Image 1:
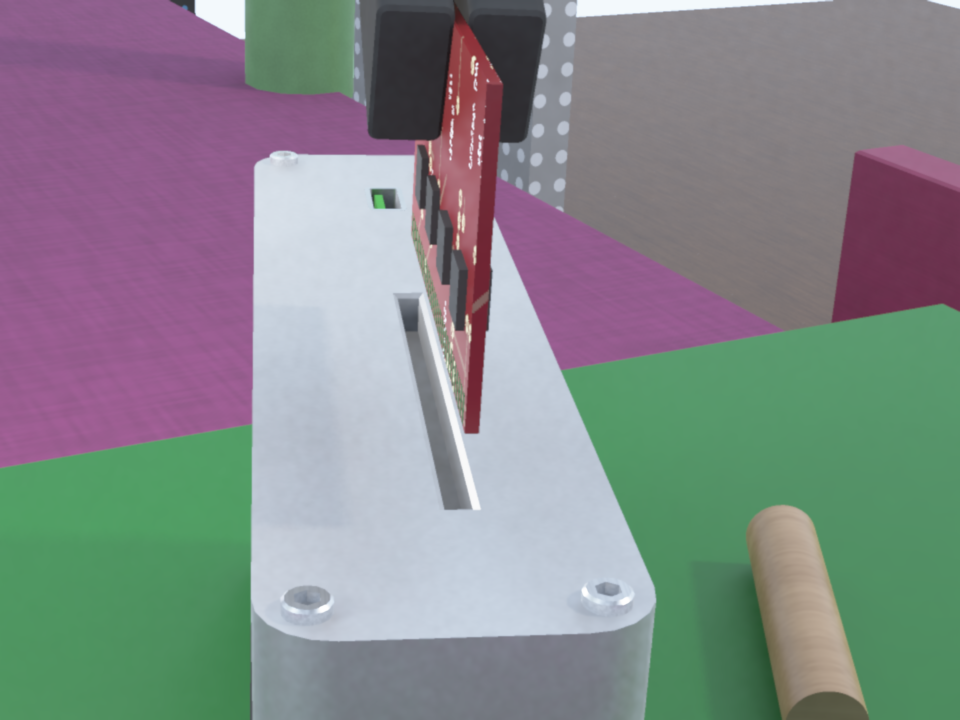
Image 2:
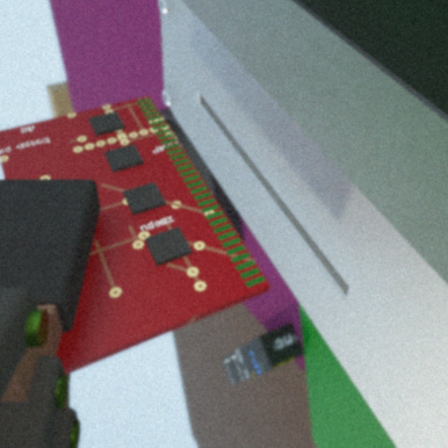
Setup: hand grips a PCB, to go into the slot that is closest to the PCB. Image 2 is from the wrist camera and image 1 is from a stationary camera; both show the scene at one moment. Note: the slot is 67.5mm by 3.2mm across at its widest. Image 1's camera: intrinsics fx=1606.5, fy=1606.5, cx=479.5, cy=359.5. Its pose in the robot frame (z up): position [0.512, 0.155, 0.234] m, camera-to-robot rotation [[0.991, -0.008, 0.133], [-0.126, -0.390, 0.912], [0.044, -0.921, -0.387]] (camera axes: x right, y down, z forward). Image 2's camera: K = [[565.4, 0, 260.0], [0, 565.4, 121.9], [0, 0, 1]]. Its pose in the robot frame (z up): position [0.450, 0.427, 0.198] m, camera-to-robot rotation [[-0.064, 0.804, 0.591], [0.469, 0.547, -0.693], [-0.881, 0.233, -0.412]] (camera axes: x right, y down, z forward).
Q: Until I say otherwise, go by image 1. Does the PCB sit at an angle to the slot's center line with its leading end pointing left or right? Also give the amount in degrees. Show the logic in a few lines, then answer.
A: Leading end at [439, 320]
30 mm back along its center line: [453, 83]
If it were straight, that would be at [448, 83]
The difference has a component of 4.4 px right
At about 8.5 px/mm, that's 4.4 / 8.5 = 0.5 mm
Its tail end leans asin(0.5 / 30) = 1° that way, so its leading end points left
=> left, 1°

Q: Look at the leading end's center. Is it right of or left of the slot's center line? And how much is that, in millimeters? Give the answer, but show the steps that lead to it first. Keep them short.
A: Leading end at [439, 320], slot at [430, 385]
Gap along the axis ≈ 11.5 mm
Pushed straight in, it lands at [436, 403]
Its miss has a component of 7.2 px right
Scale that way ≈ 7.73 px/mm
Offset = 7.2 / 7.73 = 0.9 mm
=> right, 0.9 mm

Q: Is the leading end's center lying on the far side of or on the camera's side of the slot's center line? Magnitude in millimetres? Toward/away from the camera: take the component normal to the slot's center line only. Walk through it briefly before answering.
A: Image 1: leading end at [439, 320], slot at [430, 385]
Image 2: leading end at [199, 175], slot at [257, 176]
Let g be the gap along the axis, d the offset away from image 1's camera, and s the offset to the right in image 1
s ≈ 0.9 mm
In image 1 it looks 8.1 mm out along the axis: 0.92 g + 0.4 d = 8.1
In image 2 it looks -4.1 mm across the axis (down is positive): 0.8 d + 0.61 s = -4.1
Solving: g = 11.3 mm, d = -5.8 mm
=> camera's side, 5.8 mm
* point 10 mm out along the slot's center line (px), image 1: [432, 313]
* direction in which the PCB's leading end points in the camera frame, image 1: [-0.06, 0.92, 0.39]
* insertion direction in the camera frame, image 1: [-0.04, 0.92, 0.39]
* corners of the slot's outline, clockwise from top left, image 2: [197, 92], [346, 286], [343, 297], [197, 103]
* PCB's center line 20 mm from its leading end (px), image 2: [109, 202]
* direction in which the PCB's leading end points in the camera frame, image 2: [0.88, -0.24, 0.40]
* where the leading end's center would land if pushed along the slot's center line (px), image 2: [245, 161]
